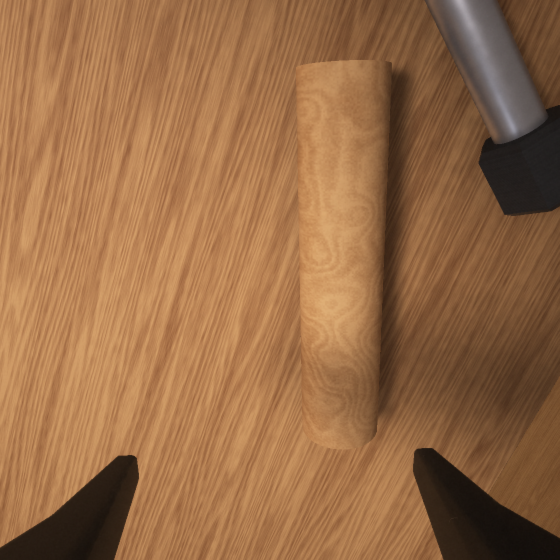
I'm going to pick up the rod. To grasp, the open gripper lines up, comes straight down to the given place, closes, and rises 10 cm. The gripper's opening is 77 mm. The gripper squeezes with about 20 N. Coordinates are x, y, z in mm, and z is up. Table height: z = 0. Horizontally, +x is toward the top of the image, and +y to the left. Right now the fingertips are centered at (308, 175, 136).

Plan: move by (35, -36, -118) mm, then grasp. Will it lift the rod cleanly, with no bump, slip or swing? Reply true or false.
true

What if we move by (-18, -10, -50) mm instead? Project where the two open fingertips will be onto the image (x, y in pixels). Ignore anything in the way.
(202, 417) and (398, 413)
